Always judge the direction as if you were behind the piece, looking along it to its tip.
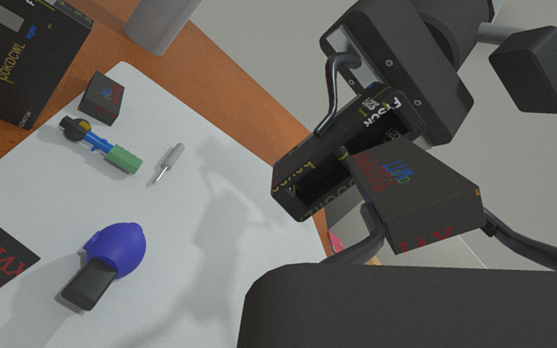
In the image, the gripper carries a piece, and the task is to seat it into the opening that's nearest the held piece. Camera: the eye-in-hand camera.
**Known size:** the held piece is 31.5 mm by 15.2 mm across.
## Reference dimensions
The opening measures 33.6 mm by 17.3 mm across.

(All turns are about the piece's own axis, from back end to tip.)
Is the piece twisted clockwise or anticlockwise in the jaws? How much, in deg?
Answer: 24 degrees anticlockwise

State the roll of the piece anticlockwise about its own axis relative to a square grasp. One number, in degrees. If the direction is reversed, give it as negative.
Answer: 24
